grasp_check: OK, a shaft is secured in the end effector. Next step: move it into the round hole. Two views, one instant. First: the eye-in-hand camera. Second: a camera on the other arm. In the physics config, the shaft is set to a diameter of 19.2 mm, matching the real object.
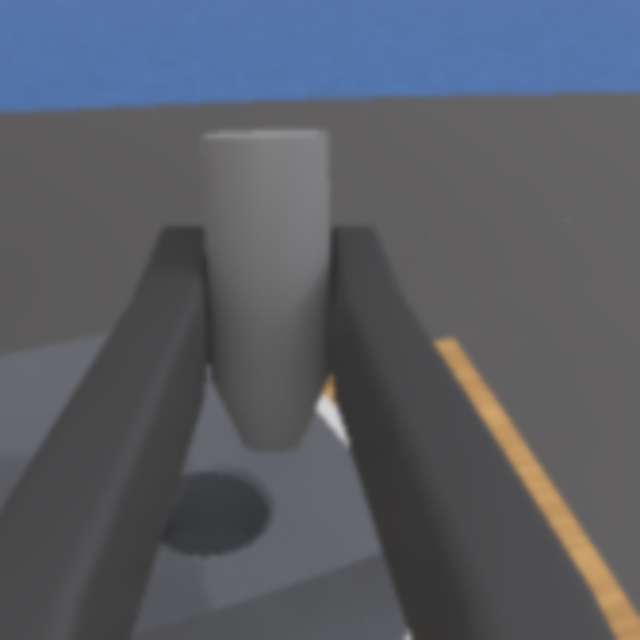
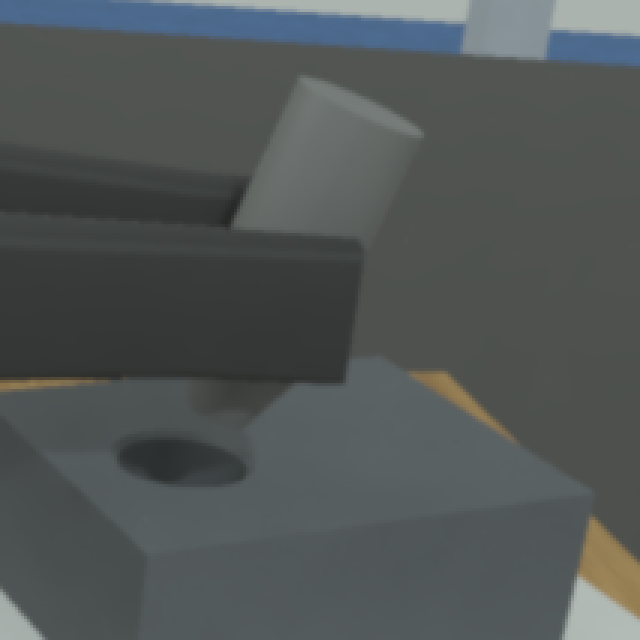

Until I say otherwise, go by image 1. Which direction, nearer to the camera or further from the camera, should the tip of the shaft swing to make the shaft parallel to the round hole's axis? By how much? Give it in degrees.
18° further
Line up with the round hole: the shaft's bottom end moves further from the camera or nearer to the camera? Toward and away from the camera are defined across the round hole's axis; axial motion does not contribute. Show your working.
Image 1: tip at [272, 441], round hole at [206, 507]
Image 2: tip at [216, 413], round hole at [183, 457]
Let g be the gap along the axis, d the offset away from image 1's camera, and s the offset to the right in image 1
s ≈ 11.2 mm
In image 1 it looks 10.3 mm out along the axis: 0.71 g + 0.7 d - 0.04 s = 10.3
In image 2 it looks 4.2 mm across the axis (right is positive): 0.99 d + 0.14 s = 4.2
Solving: g = 12.5 mm, d = 2.7 mm
Answer: nearer
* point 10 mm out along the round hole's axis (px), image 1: [203, 464]
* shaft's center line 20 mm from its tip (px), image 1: [269, 324]
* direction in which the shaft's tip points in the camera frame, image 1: [0.02, 0.99, 0.11]
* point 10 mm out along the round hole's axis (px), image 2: [190, 399]
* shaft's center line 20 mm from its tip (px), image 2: [272, 294]
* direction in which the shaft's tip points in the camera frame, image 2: [-0.39, 0.84, 0.38]
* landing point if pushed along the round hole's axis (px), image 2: [207, 487]
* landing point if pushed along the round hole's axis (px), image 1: [271, 495]
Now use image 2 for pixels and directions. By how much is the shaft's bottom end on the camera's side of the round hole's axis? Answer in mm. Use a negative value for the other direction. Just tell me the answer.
10.6
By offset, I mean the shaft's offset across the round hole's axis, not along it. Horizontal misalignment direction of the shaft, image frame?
right
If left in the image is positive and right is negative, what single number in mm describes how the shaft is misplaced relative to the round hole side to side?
-4.3 mm
